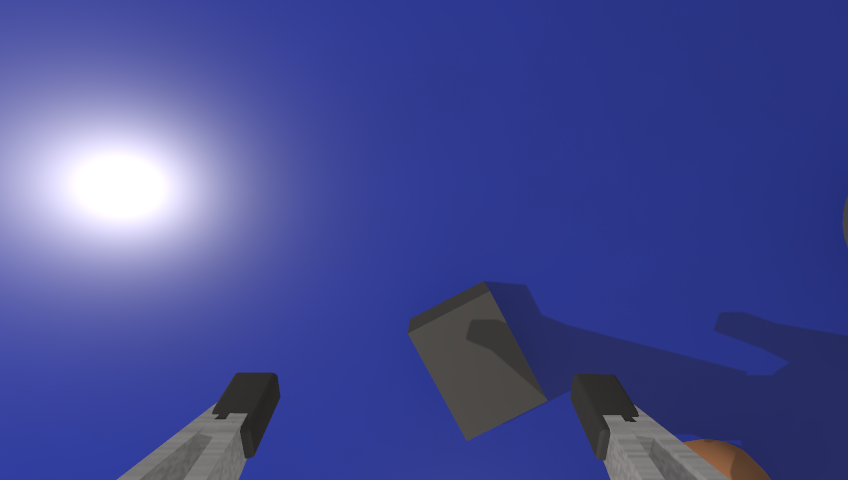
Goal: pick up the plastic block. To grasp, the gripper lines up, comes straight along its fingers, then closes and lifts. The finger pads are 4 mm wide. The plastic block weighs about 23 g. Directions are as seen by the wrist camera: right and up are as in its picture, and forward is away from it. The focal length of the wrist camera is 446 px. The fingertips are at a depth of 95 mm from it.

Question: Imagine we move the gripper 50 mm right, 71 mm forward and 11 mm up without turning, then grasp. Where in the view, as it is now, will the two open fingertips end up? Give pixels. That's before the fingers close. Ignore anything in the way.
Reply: (476, 292) and (642, 293)

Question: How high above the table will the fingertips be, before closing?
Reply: 6 mm

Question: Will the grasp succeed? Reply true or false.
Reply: false

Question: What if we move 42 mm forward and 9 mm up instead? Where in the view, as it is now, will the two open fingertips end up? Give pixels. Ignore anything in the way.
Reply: (324, 310) and (525, 311)

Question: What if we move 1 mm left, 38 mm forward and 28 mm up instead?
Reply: (317, 251) and (525, 252)

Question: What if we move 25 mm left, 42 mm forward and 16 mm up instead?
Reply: (243, 288) and (445, 289)

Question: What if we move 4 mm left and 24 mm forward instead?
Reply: (291, 354) and (524, 355)
